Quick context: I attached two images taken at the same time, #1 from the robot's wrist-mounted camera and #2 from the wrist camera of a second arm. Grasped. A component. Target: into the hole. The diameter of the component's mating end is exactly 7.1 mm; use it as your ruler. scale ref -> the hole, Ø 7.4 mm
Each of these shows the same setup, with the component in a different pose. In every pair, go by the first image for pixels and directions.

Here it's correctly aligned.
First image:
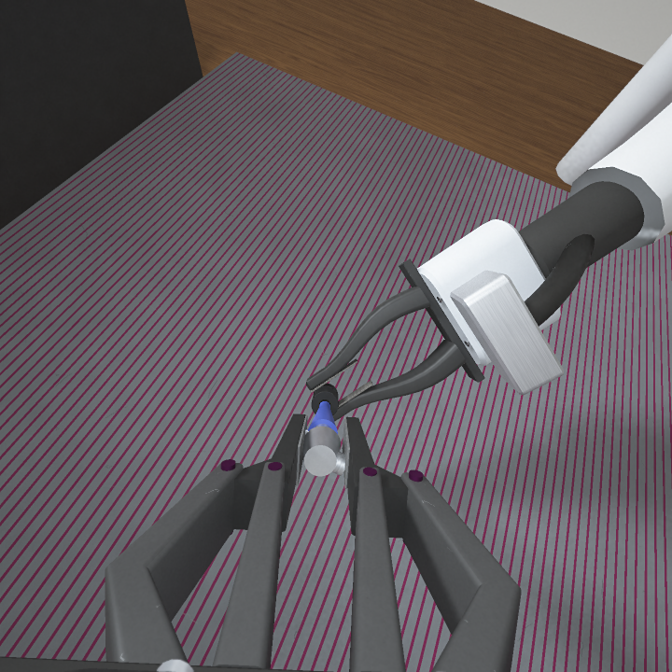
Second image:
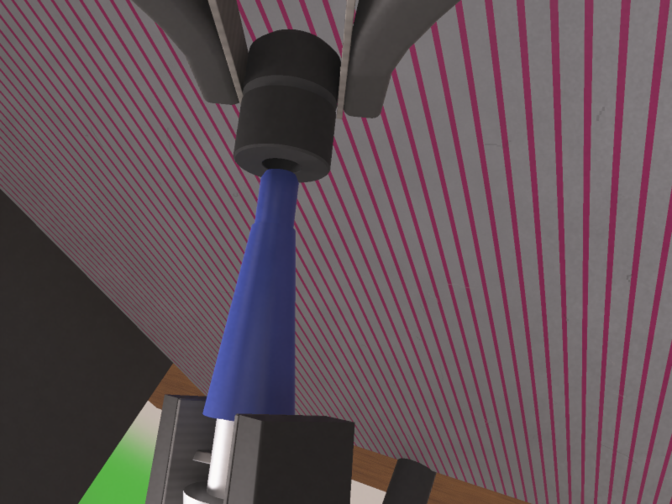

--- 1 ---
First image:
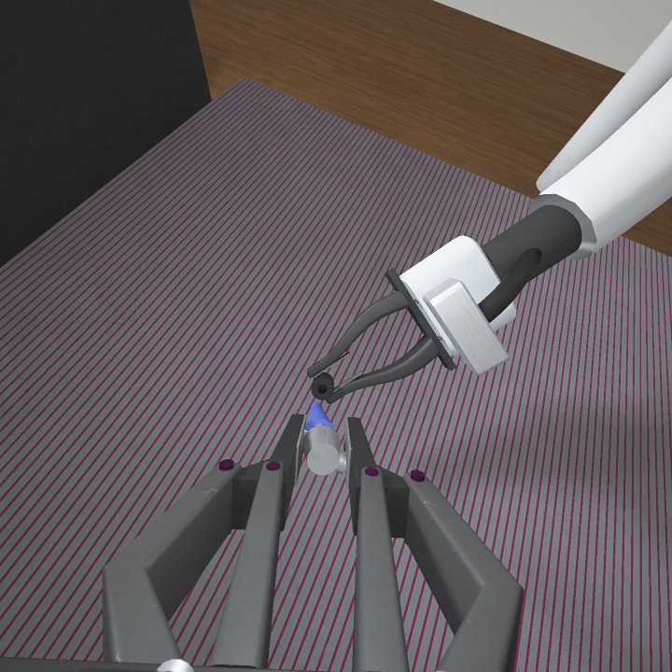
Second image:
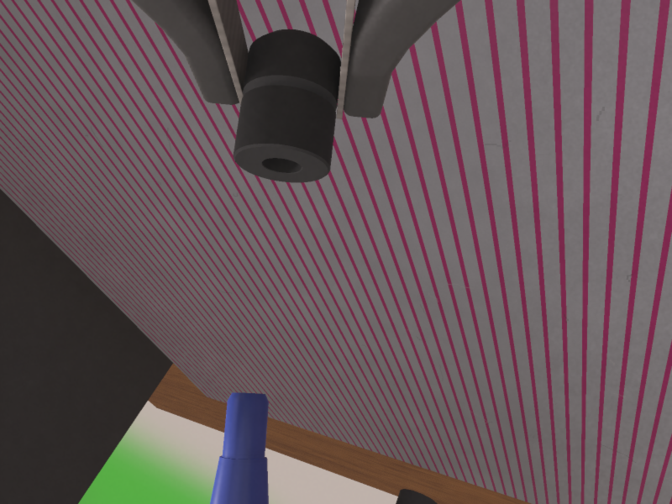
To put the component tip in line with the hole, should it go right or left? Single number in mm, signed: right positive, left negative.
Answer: +2.7
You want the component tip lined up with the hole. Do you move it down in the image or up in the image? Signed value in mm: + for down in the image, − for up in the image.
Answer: -0.7
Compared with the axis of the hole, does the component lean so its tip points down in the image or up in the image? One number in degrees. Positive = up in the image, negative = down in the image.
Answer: 0
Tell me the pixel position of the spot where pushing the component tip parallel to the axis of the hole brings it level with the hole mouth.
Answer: (319, 390)
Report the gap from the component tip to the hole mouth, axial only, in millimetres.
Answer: 41.6 mm

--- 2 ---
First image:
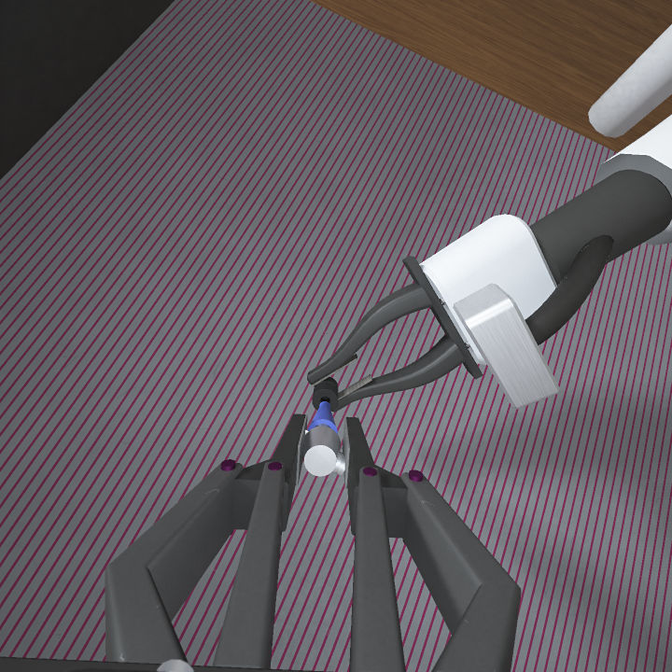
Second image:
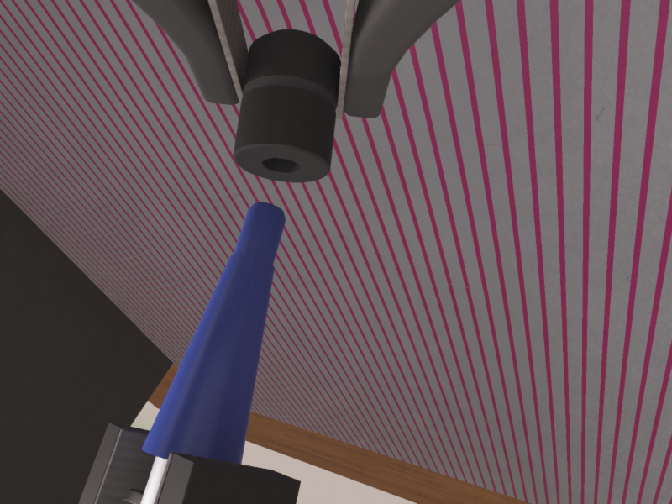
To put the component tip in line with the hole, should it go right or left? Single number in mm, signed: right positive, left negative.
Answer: 0.0
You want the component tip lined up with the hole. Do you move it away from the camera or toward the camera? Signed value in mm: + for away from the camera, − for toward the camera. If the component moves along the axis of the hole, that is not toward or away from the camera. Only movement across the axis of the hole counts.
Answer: +1.6
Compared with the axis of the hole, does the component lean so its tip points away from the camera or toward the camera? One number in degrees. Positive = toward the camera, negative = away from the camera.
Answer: -10
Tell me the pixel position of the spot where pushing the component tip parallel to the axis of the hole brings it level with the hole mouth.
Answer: (325, 399)
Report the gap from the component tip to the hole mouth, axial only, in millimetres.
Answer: 8.9 mm
